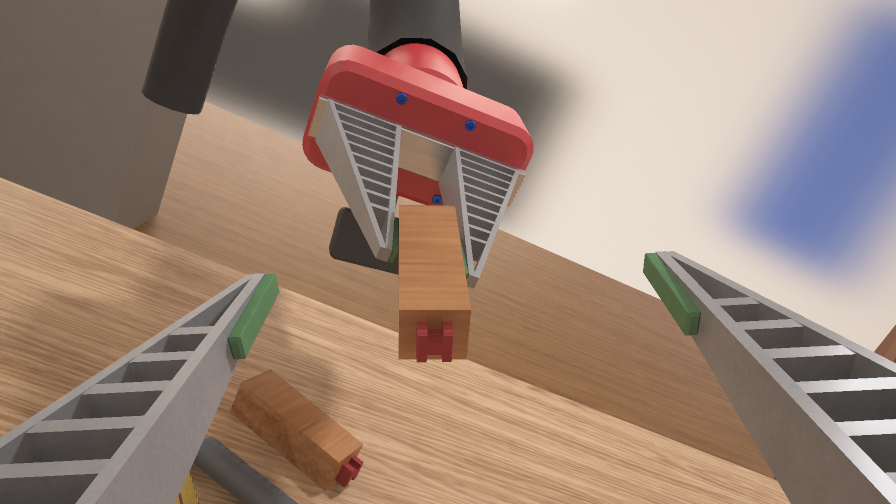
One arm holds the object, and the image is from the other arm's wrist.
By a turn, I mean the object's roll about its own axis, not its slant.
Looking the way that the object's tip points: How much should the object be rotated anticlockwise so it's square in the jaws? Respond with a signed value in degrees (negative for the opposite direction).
20

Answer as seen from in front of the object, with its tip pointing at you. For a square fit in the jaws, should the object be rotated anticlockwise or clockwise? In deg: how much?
clockwise, 20 deg

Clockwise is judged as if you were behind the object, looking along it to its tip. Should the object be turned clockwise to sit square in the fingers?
no

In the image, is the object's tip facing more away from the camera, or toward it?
toward

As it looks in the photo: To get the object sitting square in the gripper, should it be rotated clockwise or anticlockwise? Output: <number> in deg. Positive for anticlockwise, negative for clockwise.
-20
